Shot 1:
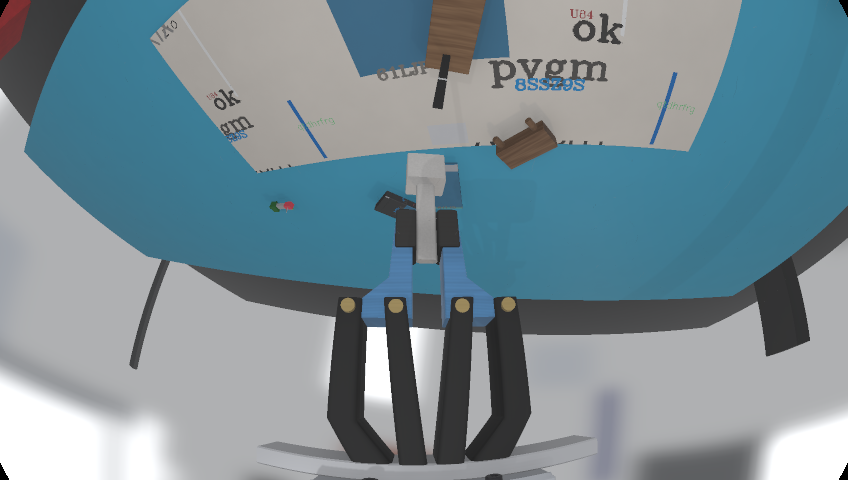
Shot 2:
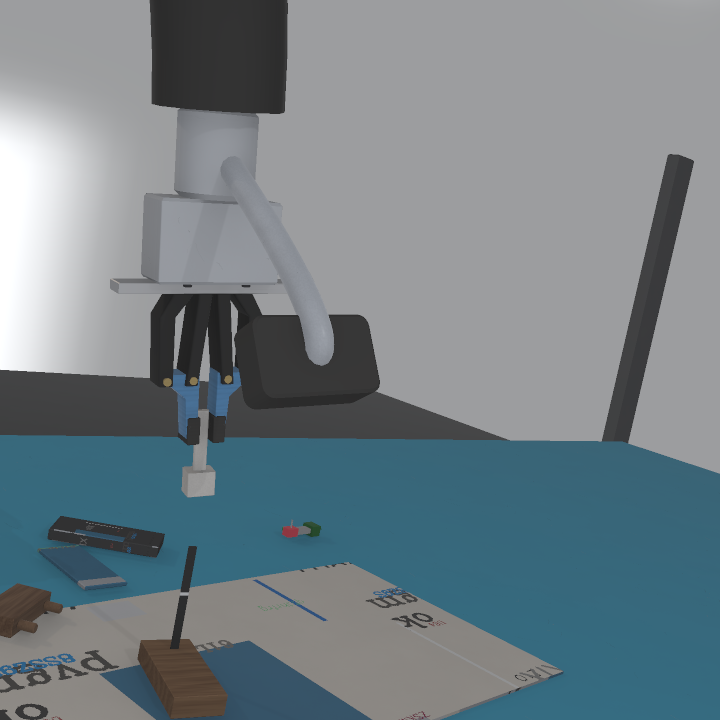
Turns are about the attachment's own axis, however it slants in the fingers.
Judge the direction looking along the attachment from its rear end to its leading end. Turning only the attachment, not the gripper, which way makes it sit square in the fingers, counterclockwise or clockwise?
Counterclockwise
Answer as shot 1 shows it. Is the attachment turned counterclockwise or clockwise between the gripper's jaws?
Clockwise
